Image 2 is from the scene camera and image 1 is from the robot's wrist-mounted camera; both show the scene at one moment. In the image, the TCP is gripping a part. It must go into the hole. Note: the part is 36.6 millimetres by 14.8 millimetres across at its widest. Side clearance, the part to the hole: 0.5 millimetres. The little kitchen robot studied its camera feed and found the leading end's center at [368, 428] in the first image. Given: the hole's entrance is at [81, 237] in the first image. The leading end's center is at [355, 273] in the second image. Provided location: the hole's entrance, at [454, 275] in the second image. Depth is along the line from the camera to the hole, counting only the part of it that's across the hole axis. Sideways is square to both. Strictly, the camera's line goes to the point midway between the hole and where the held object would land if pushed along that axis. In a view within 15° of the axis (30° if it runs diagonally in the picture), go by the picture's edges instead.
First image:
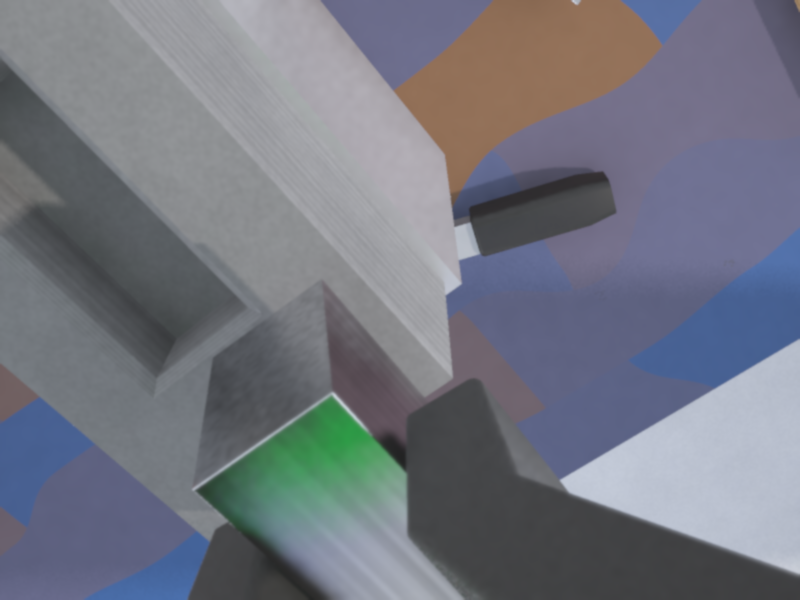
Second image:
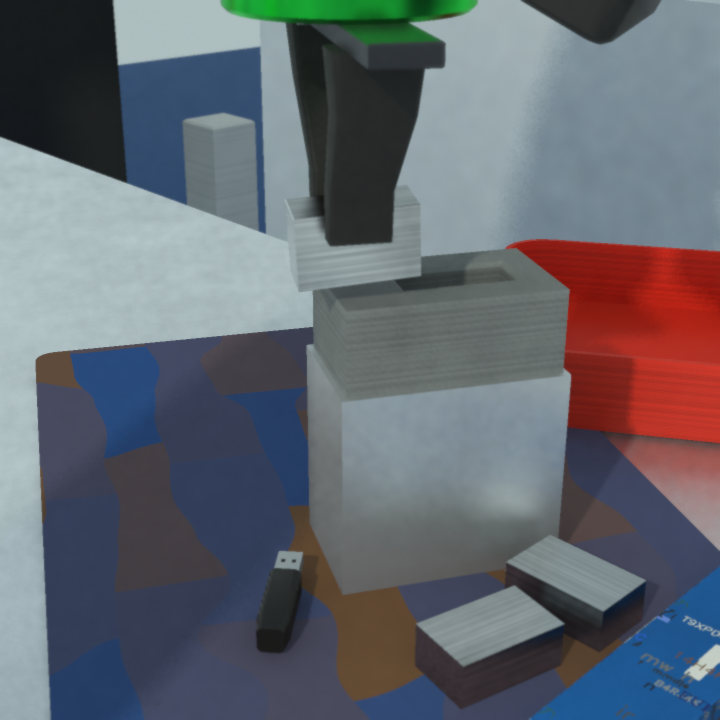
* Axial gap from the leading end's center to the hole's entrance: 8.4 mm
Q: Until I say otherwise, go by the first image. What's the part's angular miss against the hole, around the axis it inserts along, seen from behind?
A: 3 degrees clockwise
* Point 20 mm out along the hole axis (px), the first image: [7, 318]
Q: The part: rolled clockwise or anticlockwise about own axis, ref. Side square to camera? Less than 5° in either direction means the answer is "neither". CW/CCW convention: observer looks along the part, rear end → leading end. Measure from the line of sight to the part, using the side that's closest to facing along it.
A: Anticlockwise
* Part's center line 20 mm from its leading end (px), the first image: [387, 547]
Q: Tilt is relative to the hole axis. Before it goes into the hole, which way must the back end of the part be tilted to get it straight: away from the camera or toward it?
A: The back end must be tilted 4° away from the camera.
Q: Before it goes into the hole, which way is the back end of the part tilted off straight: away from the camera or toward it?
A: The back end is tilted 4° toward the camera.
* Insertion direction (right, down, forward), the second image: [0.00, 0.92, 0.39]
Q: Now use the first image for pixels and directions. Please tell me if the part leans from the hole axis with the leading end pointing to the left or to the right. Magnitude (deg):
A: Left, 7°
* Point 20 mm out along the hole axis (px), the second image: [456, 214]
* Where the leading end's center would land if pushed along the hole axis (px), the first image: [371, 389]
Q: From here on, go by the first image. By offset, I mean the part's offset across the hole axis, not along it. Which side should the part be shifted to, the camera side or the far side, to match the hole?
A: The camera side, 5.0 mm.
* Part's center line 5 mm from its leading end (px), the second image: [354, 258]
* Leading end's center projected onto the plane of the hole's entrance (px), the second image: [355, 299]
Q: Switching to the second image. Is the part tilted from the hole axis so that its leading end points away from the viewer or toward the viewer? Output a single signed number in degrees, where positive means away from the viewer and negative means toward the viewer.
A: 7
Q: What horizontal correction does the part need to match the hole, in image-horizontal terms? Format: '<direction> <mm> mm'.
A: right 30.5 mm
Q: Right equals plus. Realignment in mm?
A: 30.5 mm
